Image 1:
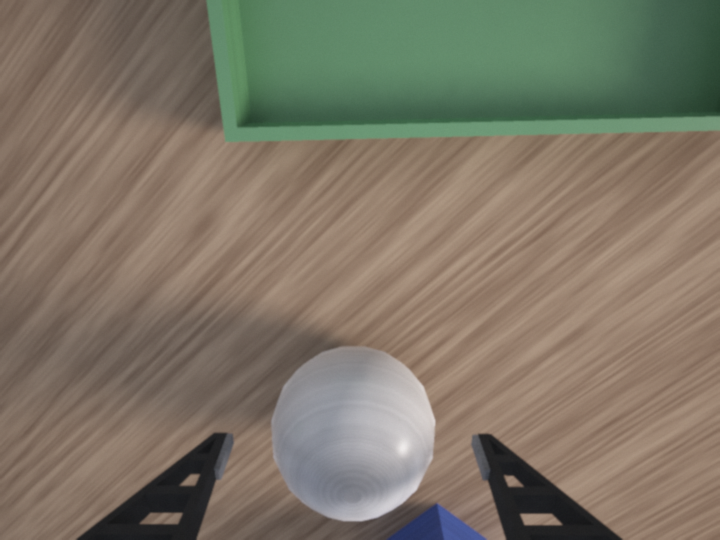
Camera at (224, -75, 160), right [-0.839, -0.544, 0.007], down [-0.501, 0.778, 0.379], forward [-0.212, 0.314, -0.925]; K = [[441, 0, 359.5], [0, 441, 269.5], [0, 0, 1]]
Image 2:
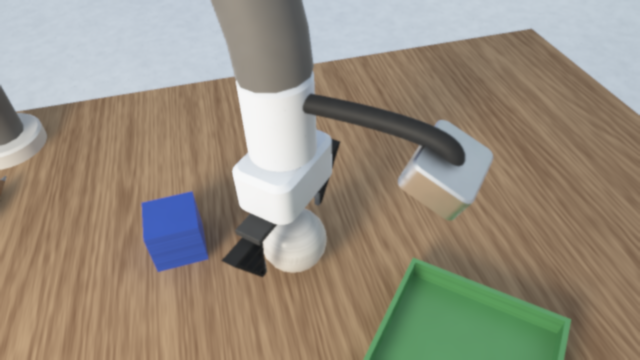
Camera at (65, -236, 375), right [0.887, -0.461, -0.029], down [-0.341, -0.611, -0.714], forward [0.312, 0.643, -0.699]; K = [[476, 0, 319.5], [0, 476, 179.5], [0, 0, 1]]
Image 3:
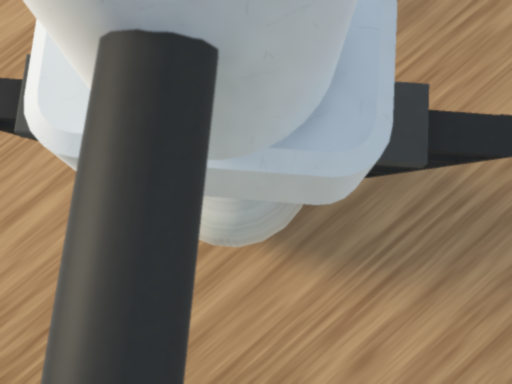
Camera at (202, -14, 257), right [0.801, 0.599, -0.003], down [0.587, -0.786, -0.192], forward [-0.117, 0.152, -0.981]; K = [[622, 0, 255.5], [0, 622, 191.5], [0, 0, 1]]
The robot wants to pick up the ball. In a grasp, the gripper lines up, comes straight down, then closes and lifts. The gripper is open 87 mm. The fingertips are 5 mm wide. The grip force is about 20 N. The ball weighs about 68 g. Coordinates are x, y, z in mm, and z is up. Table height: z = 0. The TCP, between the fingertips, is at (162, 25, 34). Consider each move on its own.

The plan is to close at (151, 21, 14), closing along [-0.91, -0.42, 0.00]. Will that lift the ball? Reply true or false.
true

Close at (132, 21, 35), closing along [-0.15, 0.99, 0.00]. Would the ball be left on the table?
Yes

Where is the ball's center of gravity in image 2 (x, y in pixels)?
(293, 239)

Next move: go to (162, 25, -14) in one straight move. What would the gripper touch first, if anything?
The ball

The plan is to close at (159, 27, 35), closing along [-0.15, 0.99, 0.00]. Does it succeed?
Yes.

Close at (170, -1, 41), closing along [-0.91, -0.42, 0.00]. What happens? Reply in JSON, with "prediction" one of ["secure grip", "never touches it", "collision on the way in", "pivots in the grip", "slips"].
{"prediction": "slips"}
